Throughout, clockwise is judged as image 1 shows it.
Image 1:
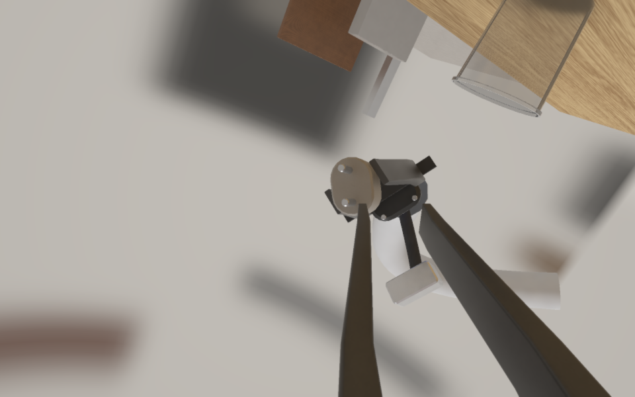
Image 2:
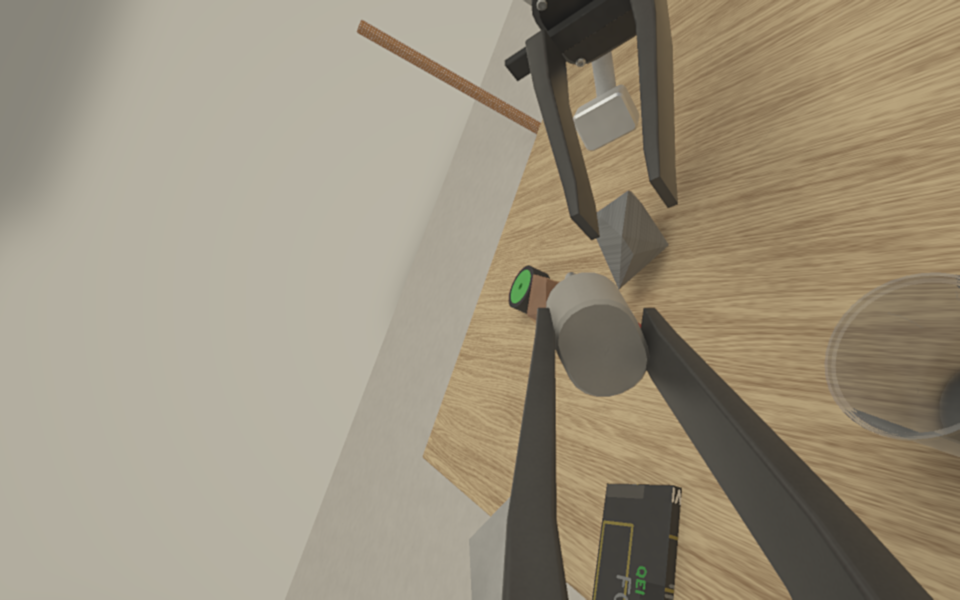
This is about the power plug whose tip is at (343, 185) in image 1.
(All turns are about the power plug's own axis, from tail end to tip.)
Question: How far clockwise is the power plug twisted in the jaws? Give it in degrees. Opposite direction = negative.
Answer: 26
